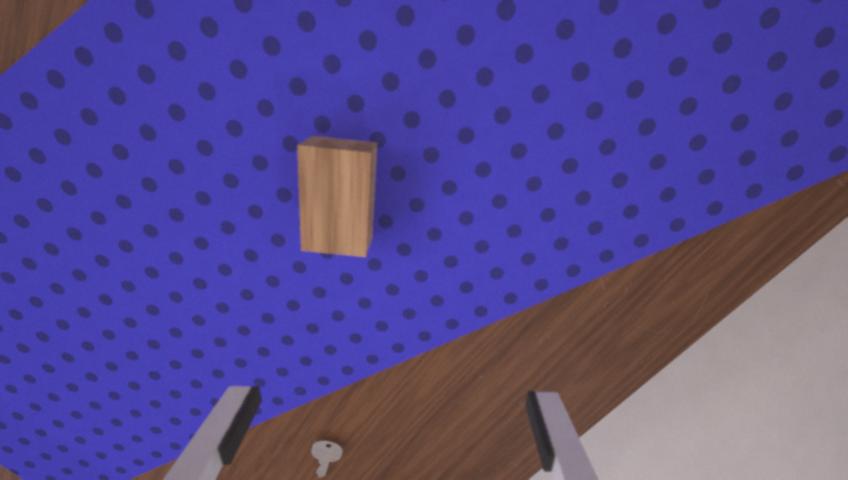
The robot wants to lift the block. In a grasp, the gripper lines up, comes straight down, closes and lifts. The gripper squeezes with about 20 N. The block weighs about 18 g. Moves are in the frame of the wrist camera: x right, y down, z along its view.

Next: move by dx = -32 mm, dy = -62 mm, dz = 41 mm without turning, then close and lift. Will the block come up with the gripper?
No.

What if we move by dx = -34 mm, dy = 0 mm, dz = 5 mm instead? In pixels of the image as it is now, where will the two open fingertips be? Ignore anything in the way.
[166, 386] and [419, 391]

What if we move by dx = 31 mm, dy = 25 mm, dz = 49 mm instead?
[376, 404] and [565, 408]

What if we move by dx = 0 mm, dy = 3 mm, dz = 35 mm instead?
[297, 366] and [503, 370]

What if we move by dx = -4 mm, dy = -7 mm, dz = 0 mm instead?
[250, 371] and [514, 376]

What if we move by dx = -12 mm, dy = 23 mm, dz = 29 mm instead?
[261, 422] and [474, 426]

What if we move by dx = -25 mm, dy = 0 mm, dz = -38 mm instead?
[74, 461] and [458, 469]
